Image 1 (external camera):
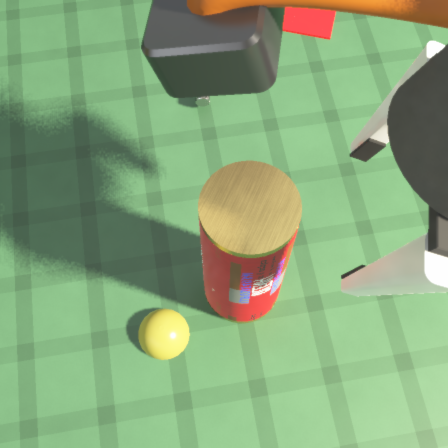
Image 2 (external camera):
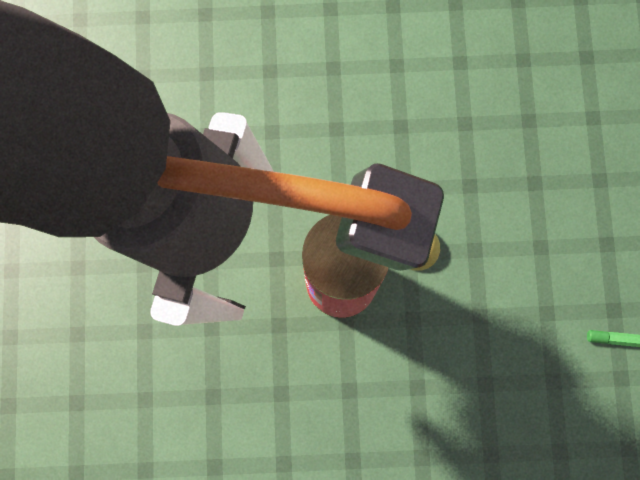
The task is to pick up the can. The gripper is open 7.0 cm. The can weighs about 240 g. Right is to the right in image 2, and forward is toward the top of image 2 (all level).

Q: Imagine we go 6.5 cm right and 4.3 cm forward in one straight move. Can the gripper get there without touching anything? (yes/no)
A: no
